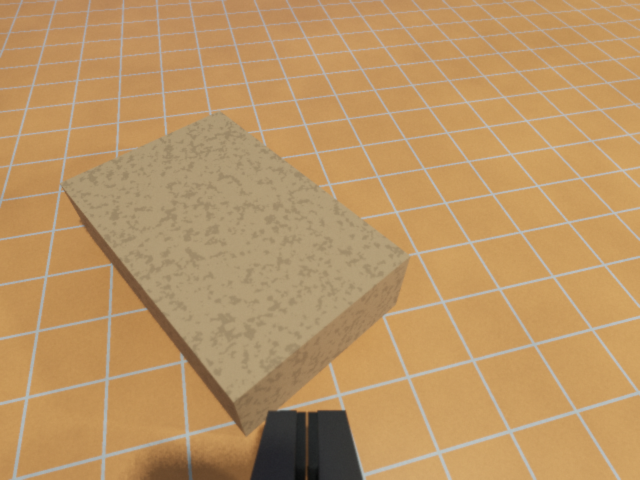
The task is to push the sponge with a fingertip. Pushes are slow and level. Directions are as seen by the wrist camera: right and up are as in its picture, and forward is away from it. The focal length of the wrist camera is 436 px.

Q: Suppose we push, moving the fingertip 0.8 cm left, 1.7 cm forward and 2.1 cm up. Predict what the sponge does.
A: It slides along with almost no turn.

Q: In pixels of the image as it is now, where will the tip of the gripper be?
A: (277, 328)
